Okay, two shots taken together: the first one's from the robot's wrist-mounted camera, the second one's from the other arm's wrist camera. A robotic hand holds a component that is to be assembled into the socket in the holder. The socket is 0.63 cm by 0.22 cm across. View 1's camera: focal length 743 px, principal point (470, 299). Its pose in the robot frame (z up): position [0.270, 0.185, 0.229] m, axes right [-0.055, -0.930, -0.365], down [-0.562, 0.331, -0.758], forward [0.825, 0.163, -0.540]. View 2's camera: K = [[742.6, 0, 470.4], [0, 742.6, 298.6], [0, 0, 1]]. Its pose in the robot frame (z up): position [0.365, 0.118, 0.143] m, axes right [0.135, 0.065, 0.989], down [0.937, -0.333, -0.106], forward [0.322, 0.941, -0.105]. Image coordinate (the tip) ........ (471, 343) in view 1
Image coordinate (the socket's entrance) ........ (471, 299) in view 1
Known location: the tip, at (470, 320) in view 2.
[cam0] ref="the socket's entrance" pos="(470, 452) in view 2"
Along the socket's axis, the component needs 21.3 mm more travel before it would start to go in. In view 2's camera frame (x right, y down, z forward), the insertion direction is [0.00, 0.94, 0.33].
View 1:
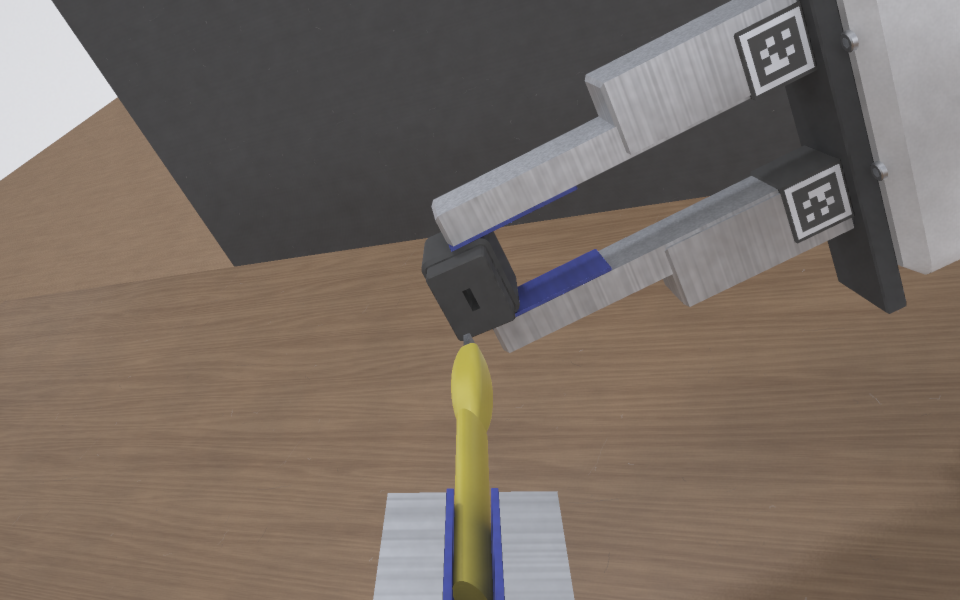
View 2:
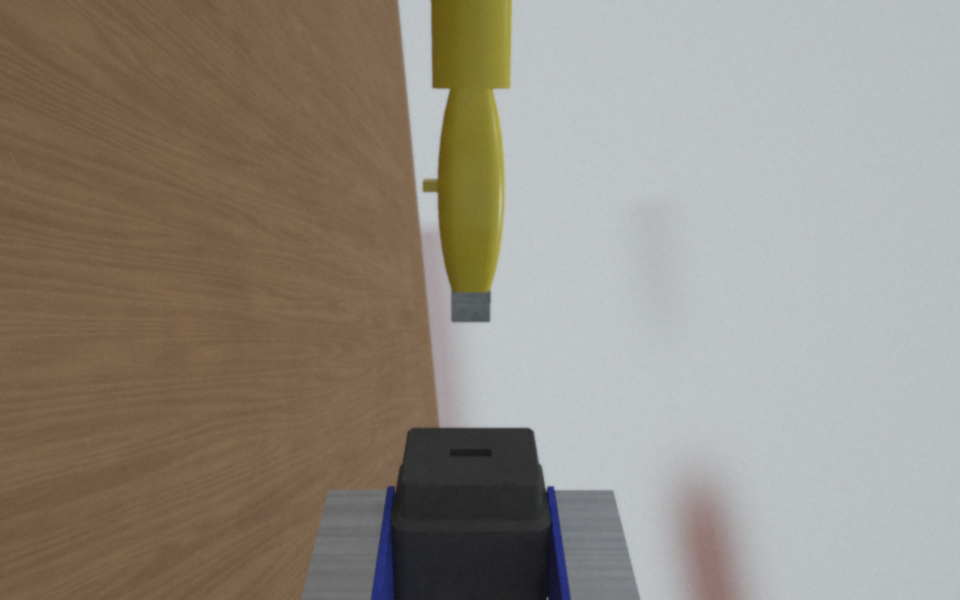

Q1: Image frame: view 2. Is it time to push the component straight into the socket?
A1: Yes. It's lined up and straight, so slide it straight in.
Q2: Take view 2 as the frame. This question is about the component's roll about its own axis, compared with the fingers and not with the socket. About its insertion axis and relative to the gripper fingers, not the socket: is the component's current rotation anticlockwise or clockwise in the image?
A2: anticlockwise
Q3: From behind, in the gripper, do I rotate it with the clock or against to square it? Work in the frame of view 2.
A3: with
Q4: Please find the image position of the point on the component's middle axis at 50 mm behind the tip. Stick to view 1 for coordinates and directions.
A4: (472, 496)
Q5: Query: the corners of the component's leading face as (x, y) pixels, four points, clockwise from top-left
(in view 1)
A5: (463, 334), (469, 332), (479, 351), (474, 353)
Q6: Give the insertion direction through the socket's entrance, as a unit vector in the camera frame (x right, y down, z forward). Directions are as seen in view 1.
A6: [0.00, -0.45, 0.89]
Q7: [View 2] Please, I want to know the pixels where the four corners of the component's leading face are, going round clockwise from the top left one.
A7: (451, 318), (490, 319), (490, 322), (451, 322)
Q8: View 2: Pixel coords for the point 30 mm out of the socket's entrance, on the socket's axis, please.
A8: (470, 261)
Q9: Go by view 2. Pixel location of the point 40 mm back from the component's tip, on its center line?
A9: (471, 17)
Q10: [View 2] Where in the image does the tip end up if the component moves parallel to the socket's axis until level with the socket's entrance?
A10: (470, 452)
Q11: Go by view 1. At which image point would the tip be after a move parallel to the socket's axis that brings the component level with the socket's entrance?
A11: (471, 299)
